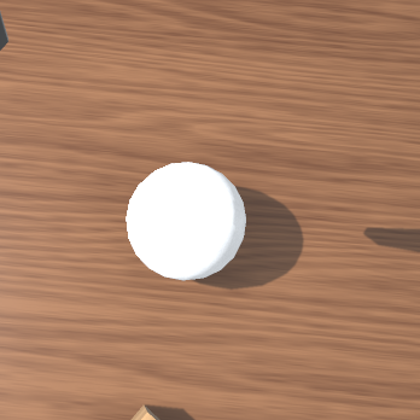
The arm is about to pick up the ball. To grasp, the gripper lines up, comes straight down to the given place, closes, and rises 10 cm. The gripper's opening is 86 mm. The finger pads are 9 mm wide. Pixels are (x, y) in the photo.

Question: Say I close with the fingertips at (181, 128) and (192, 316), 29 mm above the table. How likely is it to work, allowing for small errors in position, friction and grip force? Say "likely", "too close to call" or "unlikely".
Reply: likely
